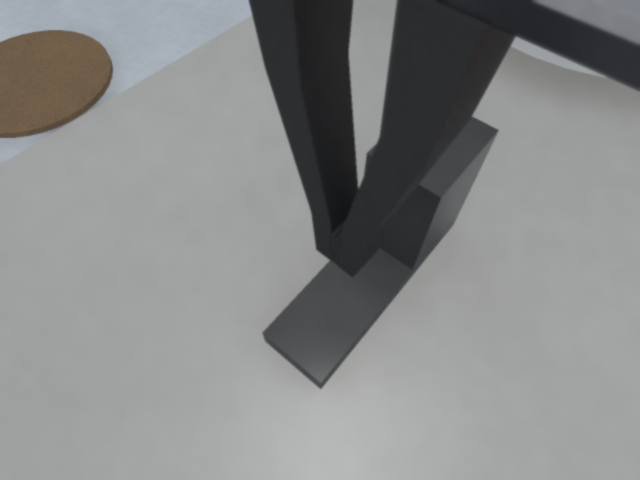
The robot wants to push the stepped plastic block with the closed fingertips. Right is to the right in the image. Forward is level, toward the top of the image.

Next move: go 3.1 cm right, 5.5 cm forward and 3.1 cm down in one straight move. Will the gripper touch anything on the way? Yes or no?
Yes
